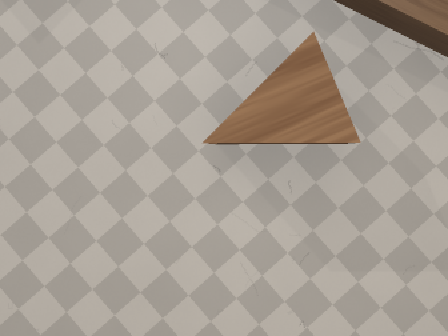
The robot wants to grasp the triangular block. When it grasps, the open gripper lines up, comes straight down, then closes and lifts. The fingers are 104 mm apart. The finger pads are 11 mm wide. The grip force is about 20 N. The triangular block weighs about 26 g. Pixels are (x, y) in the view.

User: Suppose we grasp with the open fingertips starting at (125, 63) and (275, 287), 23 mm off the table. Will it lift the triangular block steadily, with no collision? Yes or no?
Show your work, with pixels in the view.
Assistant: Way in: clear.
Between the pads: nothing. They close 4 mm to the side of it.
Answer: No
